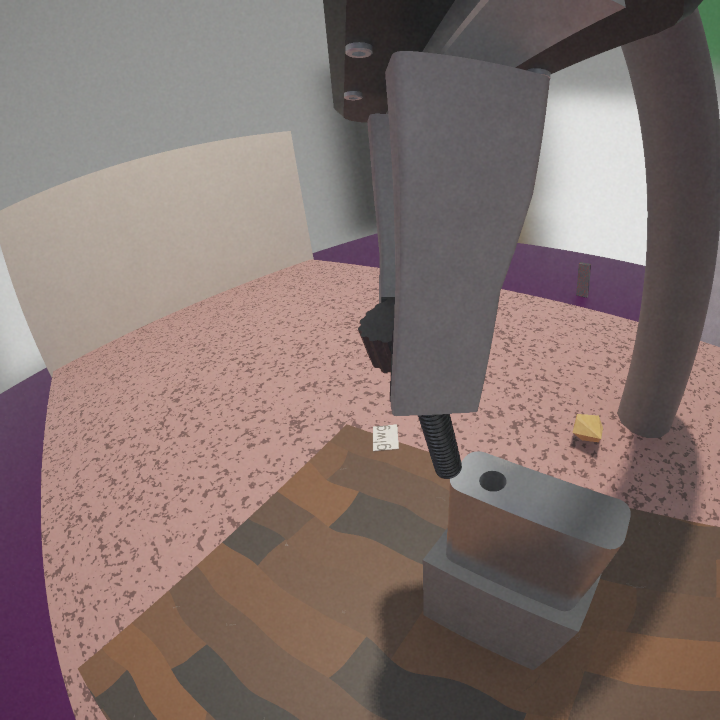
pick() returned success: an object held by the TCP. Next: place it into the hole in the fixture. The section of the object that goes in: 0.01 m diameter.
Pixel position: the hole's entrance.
[492, 480]
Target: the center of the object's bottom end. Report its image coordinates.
[448, 468]
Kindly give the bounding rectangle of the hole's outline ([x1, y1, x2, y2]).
[479, 470, 506, 491]
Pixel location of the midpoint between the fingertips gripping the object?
[421, 376]
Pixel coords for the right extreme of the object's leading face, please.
[461, 468]
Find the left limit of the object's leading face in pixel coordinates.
[435, 468]
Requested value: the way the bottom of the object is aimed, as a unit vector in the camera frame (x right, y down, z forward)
[0.33, 0.78, 0.53]
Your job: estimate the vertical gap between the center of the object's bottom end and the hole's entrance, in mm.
11
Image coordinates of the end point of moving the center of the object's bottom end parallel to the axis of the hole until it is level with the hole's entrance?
[448, 487]
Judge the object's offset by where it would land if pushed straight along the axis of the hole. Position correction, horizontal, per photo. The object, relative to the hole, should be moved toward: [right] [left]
Right
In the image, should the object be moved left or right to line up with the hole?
Right
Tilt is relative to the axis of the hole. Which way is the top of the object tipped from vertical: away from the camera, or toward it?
toward
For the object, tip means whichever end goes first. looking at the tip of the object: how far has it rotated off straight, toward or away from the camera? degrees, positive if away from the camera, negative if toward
+8°
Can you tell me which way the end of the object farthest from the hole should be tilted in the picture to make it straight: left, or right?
Right
